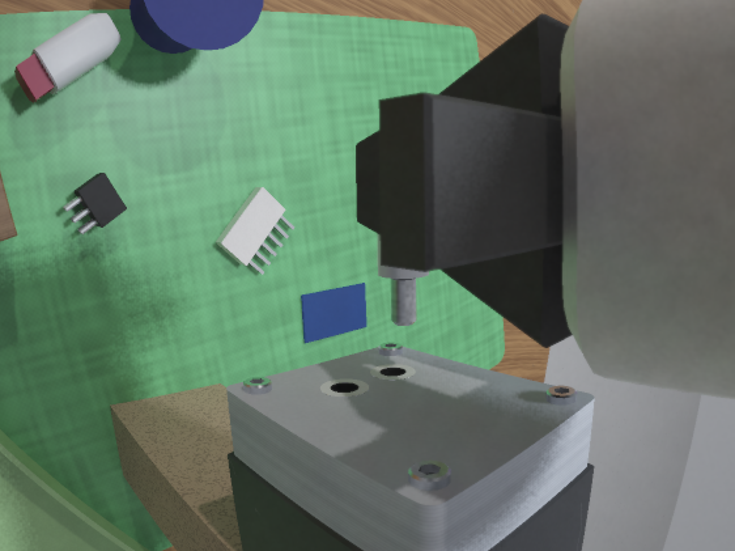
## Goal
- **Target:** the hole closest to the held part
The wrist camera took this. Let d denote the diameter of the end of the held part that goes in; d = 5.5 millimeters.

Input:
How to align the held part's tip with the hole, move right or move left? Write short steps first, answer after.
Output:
Tip at (403, 323), hole at (392, 371)
Gap along the axis ≈ 11.0 mm
Pushed straight in, it lands at (404, 371)
Its miss has a component of 11.5 px right
Scale that way ≈ 4.53 px/mm
Offset = 11.5 / 4.53 = 2.5 mm
So: Left
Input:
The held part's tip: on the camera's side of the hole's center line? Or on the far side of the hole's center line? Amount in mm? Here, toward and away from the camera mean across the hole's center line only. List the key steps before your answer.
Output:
Tip at (403, 323), hole at (392, 371)
Gap along the axis ≈ 11.0 mm
Pushed straight in, it lands at (404, 371)
Its miss has a component of 0.7 px away from the camera
Scale that way ≈ 1.54 px/mm
Offset = 0.7 / 1.54 = 0.5 mm
So: 0.5 mm to the far side
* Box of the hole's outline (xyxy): [379, 367, 406, 376]
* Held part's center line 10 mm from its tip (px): (403, 278)
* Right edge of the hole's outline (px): (406, 371)
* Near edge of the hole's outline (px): (392, 376)
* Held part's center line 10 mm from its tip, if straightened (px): (403, 278)
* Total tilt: 0°
